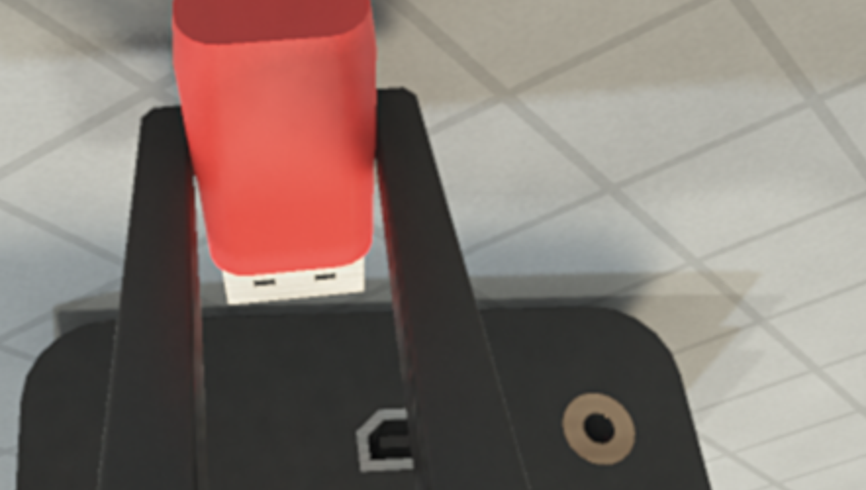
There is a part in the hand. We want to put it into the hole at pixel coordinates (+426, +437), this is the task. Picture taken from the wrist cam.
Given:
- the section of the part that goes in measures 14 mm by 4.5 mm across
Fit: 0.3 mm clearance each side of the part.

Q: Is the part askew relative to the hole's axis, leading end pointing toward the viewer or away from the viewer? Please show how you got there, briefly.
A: Leading end at [294, 279]
30 mm back along its center line: [281, 117]
If it were straight, that would be at [336, 111]
The difference has a component of 22.2 px toward the viewer
At about 9.32 px/mm, that's 22.2 / 9.32 = 2.4 mm
Its rear end leans asin(2.4 / 30) = 5° that way, so its leading end points away from the viewer
=> Away

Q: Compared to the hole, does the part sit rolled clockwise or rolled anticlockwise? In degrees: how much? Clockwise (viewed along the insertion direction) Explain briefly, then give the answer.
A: Across its leading end, its midline runs from [228, 286] to [361, 273]
Matched to the hole, that would run from [228, 286] to [361, 273]
So it's rolled about 0°
=> 0 degrees

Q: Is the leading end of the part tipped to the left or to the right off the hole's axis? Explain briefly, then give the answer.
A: Leading end at [294, 279]
30 mm back along its center line: [281, 117]
If it were straight, that would be at [336, 111]
The difference has a component of 47.7 px to the left
At about 11.51 px/mm, that's 47.7 / 11.51 = 4.1 mm
Its rear end leans asin(4.1 / 30) = 8° that way, so its leading end points to the right
=> Right

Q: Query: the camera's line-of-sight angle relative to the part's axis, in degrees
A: 28 degrees

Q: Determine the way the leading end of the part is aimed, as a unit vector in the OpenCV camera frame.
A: [-0.04, 0.57, 0.82]

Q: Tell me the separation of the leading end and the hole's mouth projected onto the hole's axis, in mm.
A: 25.0 mm

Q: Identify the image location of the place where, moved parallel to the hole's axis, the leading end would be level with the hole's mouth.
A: [270, 380]

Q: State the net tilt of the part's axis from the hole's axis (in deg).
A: 9 degrees
